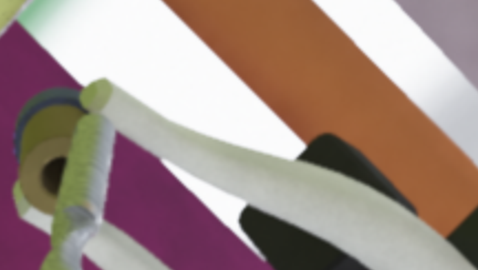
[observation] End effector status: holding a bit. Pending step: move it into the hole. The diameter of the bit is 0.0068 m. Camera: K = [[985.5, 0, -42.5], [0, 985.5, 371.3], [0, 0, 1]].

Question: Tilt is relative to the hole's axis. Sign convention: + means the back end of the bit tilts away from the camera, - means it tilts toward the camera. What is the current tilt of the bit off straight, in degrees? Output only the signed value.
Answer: +4.0
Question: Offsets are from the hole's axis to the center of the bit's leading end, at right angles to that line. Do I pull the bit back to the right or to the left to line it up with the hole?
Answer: left
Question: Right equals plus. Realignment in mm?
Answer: -6.3 mm
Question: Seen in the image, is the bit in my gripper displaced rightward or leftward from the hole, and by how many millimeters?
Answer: Rightward, 6.3 mm
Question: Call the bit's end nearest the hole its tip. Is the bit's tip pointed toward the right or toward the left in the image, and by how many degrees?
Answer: Toward the right, 6.8°
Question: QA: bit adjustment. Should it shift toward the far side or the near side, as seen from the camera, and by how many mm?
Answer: Far side, 8.4 mm
